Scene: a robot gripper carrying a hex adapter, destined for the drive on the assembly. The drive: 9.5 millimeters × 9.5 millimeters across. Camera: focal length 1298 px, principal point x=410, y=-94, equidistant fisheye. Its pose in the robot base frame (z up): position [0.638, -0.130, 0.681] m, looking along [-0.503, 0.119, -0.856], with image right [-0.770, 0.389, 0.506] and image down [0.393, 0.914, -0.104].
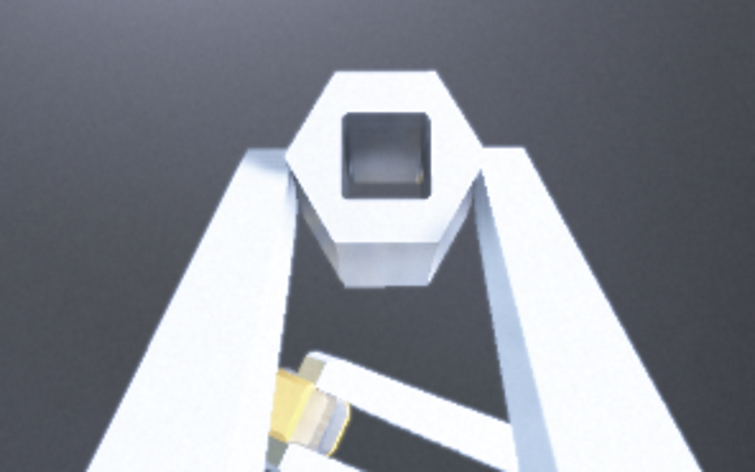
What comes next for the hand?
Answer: Roll the hex adapter 24° clockwise, as seen from its rear end. Shift the hex adapter 16 mm left and 25 mm down in the image. Then slide it straight on.
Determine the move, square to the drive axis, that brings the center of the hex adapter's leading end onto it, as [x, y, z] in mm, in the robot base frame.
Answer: [26.5, 13.1, -1.5]
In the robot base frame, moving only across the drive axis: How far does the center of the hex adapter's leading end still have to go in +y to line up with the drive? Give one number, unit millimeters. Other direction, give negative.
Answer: 13
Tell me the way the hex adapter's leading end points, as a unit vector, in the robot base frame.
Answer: [-0.28, 0.47, -0.83]
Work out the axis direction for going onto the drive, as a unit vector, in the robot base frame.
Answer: [-0.28, 0.47, -0.83]
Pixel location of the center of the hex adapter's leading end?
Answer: x=385, y=217
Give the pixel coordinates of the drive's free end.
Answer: x=270, y=400
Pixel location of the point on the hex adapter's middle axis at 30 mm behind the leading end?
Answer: x=385, y=169
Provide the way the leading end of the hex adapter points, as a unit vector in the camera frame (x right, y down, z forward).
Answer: [-0.02, 0.41, 0.91]
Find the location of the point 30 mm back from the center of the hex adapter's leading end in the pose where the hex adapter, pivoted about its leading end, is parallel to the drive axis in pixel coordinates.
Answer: x=385, y=169
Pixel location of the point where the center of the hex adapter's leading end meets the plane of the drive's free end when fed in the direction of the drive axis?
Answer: x=385, y=231
